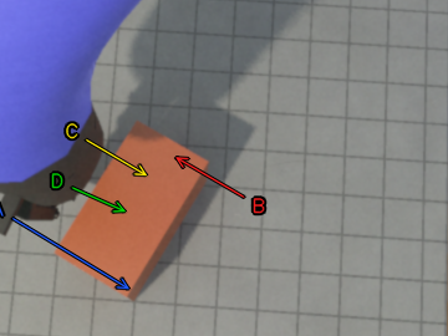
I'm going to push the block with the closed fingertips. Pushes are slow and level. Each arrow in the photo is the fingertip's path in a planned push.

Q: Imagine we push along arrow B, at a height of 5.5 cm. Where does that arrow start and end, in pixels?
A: From (243, 196) to (177, 158)

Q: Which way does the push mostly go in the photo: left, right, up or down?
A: left

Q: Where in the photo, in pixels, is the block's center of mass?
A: (135, 214)

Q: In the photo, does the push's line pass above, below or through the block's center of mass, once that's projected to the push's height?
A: Above it

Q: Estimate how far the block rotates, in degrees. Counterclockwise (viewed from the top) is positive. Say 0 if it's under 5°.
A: 20
